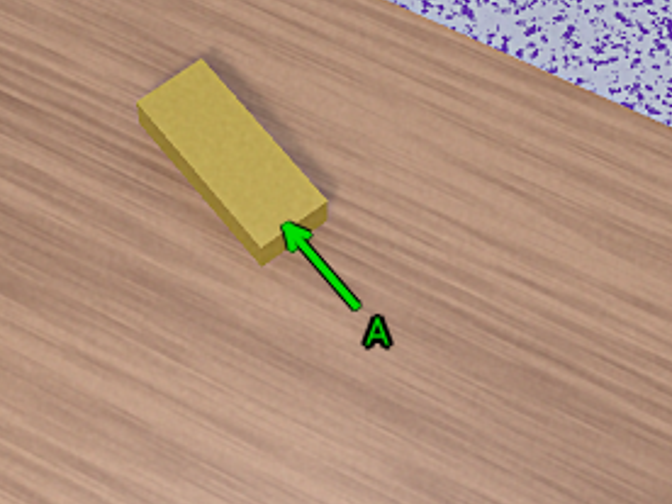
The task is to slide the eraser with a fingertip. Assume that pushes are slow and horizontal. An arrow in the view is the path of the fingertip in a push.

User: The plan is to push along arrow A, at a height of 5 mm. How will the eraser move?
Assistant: It slides along with almost no turn.
